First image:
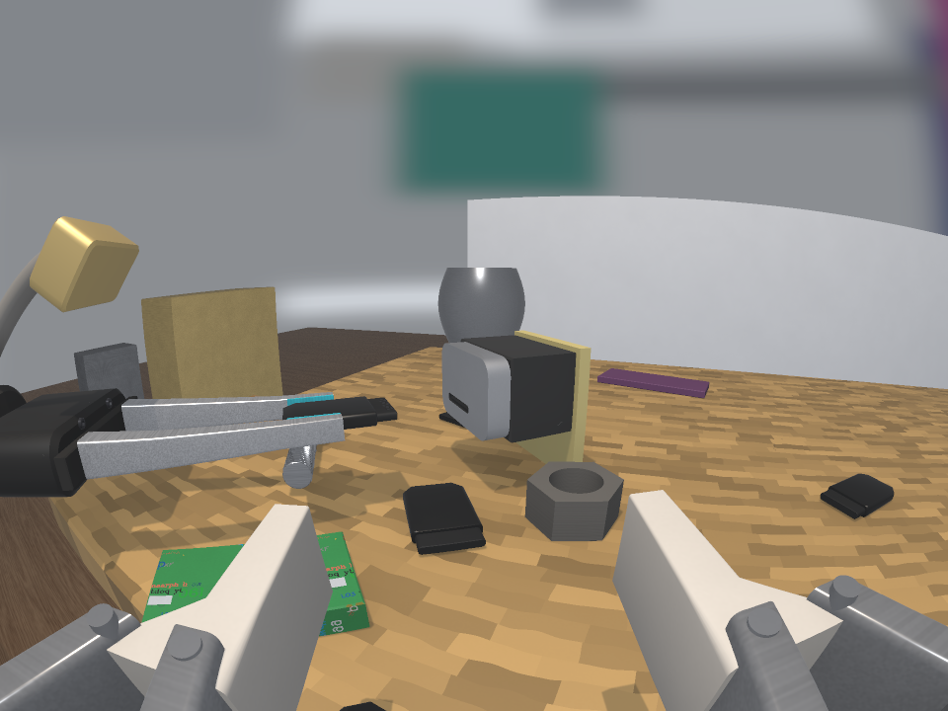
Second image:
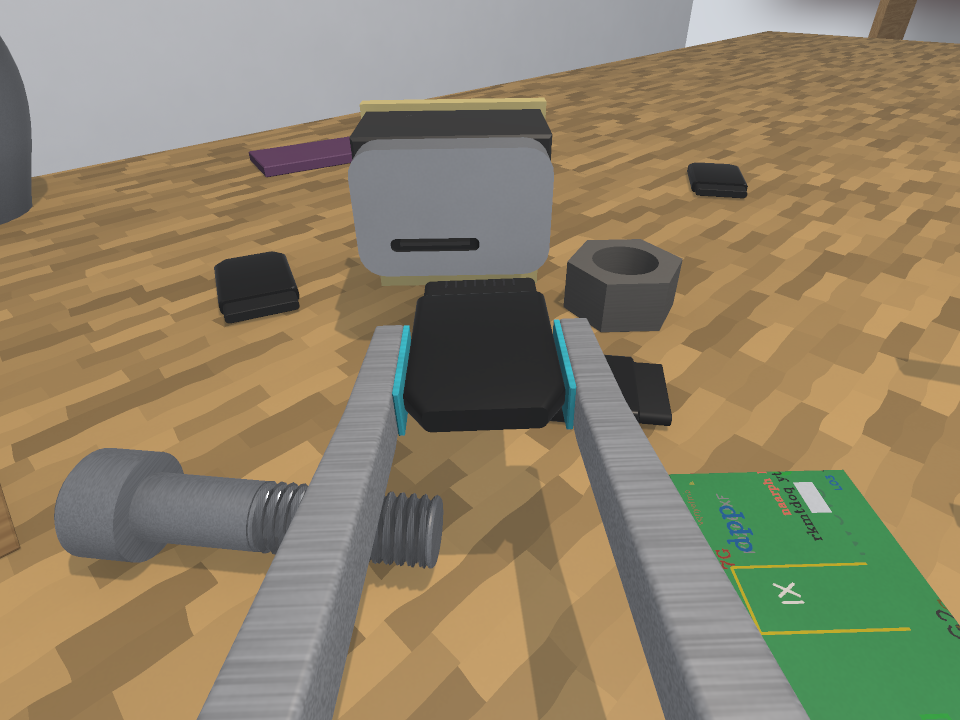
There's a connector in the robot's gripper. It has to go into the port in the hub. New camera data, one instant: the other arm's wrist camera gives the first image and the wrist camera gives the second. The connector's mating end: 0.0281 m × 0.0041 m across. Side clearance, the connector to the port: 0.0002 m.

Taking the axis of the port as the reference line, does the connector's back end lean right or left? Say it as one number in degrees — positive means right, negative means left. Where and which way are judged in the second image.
0

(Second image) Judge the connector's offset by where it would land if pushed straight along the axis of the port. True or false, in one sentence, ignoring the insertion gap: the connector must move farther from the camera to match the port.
True, it must move farther from the camera.

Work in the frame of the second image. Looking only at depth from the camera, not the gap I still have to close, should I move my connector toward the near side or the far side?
Toward the far side.

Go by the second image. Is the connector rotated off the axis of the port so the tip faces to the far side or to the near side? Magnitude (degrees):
0°

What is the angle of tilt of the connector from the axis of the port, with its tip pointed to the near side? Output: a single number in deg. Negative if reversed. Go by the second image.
0

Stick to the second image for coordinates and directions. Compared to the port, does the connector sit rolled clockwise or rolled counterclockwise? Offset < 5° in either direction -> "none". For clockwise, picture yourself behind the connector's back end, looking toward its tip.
none
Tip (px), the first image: [390, 407]
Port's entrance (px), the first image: [458, 402]
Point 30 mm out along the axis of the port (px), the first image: [404, 409]
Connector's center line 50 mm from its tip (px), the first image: [285, 419]
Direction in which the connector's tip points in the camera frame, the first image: [0.91, -0.08, 0.40]
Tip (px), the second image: [480, 286]
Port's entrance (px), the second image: [435, 244]
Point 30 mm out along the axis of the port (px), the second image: [430, 289]
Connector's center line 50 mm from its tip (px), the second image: [485, 415]
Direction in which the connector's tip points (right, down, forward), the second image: [-0.02, -0.57, 0.82]
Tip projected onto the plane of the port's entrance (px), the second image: [477, 225]
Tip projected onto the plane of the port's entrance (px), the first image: [468, 398]
